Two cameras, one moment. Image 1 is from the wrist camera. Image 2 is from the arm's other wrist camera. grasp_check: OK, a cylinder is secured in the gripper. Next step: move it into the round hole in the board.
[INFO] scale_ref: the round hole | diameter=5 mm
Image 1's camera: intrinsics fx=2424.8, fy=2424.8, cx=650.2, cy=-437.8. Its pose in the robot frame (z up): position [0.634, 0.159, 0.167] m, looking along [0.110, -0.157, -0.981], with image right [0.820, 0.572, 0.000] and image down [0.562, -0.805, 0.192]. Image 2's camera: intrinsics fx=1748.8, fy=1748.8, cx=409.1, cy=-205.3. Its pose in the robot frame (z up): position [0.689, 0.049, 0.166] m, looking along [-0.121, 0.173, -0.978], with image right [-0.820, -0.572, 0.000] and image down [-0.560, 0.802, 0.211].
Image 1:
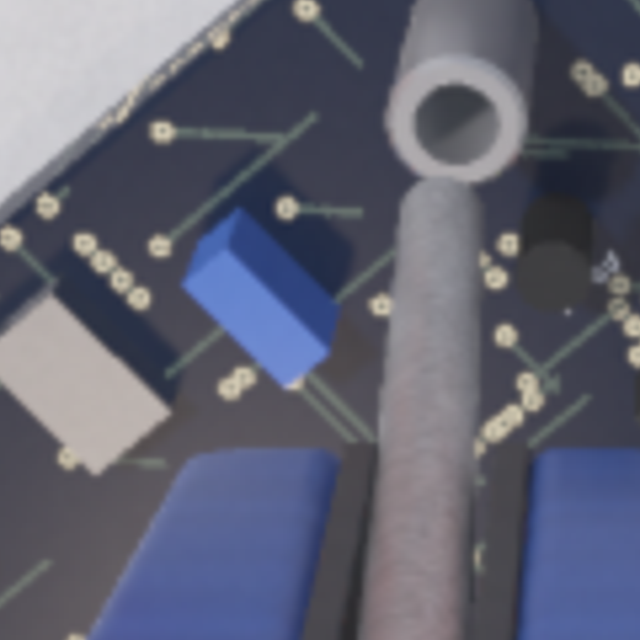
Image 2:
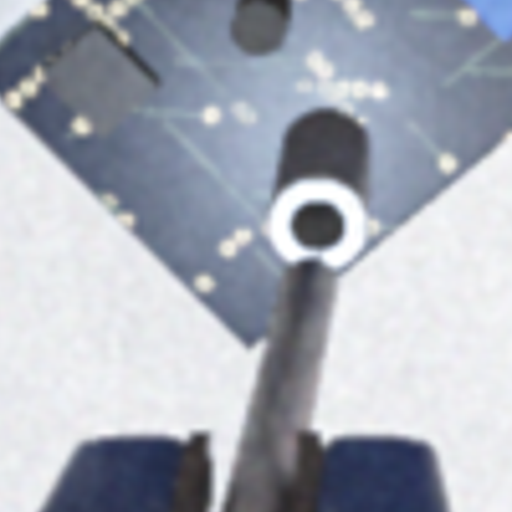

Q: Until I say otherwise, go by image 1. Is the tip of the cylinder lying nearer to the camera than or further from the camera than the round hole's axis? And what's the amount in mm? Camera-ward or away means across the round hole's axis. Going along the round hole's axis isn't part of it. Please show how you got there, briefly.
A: Image 1: tip at [441, 214], round hole at [456, 124]
Image 2: tip at [310, 282], round hole at [318, 225]
Let g be the gap along the axis, d the offset away from image 1's camera, and s the offset to the right in image 1
s ≈ 0.1 mm
In image 1 it looks 4.7 mm out along the axis: 0.41 g + 0.91 d = 4.7
In image 2 it looks 4.1 mm out along the axis: 0.44 g - 0.9 d - 0.06 s = 4.1
Solving: g = 10.4 mm, d = 0.5 mm
So: further, 0.5 mm
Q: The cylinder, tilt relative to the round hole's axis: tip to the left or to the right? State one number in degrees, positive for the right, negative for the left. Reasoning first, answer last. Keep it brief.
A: Tip at [441, 214]
30 mm back along its center line: [420, 546]
If it were straight, that would be at [380, 548]
The difference has a component of 39.7 px to the right
At about 24.38 px/mm, that's 39.7 / 24.38 = 1.6 mm
Its rear end leans asin(1.6 / 30) = 3° that way, so its tip points to the left
So: -3
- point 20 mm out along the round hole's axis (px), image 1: [424, 294]
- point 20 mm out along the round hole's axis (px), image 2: [303, 357]
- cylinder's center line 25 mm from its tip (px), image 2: [264, 484]
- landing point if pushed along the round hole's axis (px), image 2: [317, 219]
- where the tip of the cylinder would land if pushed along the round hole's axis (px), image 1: [457, 132]
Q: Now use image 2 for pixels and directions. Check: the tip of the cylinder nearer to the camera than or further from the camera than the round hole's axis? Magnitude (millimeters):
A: nearer, 0.5 mm
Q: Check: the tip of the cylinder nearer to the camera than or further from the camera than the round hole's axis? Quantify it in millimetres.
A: nearer, 0.5 mm
